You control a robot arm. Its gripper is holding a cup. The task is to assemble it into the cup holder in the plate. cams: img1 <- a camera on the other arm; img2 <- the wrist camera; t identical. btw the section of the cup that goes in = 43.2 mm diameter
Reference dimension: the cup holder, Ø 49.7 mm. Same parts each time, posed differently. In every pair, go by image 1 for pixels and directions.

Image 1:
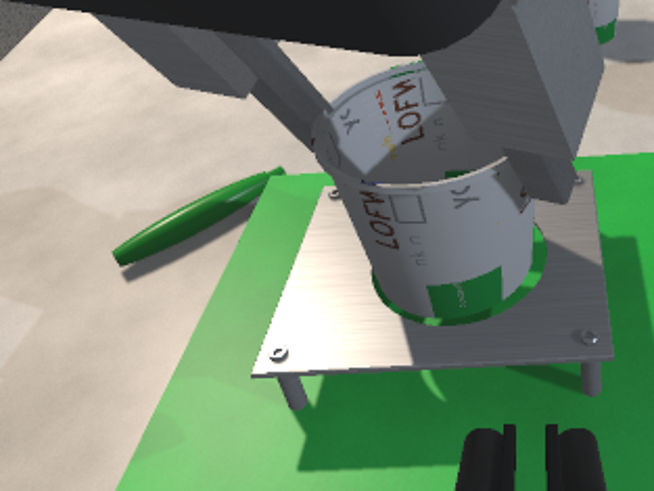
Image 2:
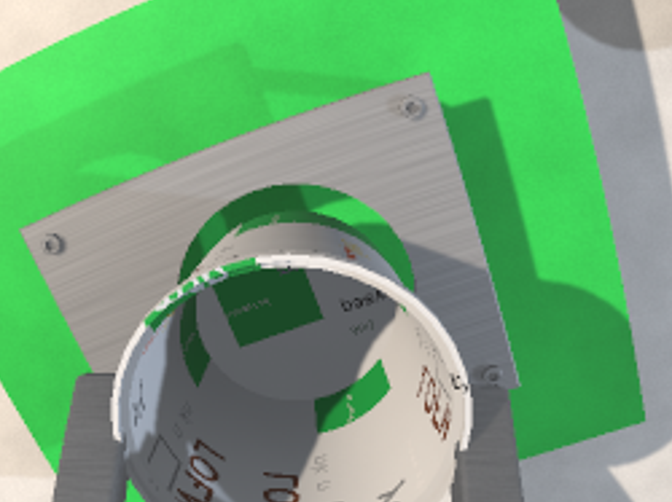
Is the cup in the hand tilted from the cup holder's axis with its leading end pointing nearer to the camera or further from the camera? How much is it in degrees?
0 deg
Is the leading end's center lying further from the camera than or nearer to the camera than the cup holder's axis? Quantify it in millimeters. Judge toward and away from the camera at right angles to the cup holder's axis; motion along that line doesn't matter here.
nearer, 1.7 mm
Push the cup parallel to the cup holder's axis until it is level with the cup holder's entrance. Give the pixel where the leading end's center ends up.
(456, 260)
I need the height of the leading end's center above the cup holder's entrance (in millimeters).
1.3 mm

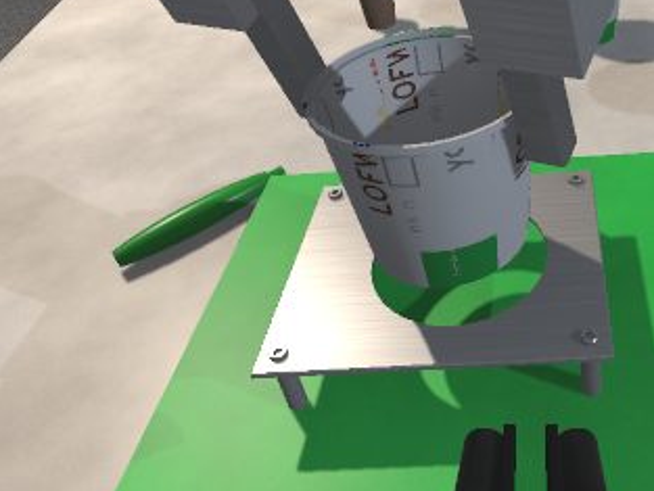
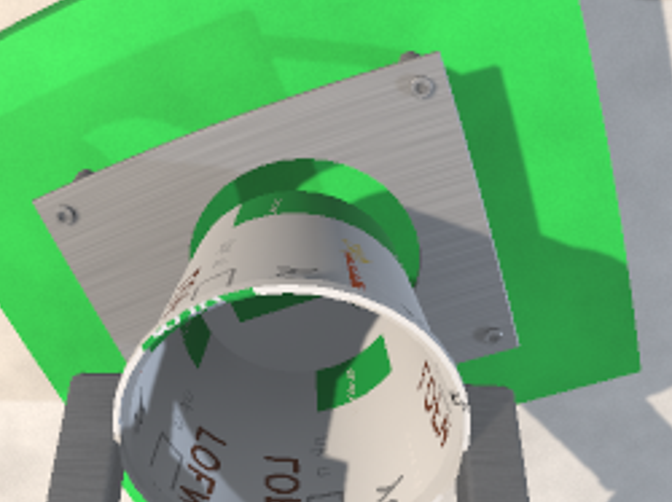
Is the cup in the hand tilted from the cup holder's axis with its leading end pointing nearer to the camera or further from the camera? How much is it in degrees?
0 deg
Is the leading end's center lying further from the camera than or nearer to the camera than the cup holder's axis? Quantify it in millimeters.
further, 1.0 mm
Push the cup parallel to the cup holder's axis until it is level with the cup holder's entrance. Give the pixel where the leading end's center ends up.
(455, 254)
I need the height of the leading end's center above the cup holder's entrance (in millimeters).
9.6 mm
